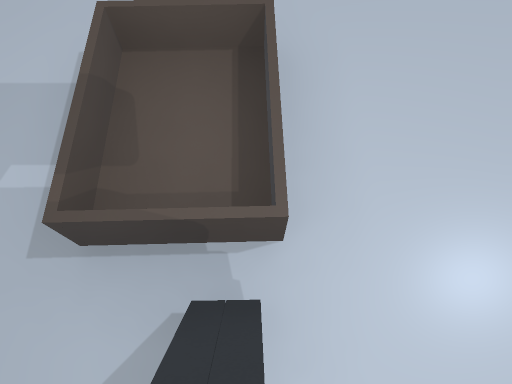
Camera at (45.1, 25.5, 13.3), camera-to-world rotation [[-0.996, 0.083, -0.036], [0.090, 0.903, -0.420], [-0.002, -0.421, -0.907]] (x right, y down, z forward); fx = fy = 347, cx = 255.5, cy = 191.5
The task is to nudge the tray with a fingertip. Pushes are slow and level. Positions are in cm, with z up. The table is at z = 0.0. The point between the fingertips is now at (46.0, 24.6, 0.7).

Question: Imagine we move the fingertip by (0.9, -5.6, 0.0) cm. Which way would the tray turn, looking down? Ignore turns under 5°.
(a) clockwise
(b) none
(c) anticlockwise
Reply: b
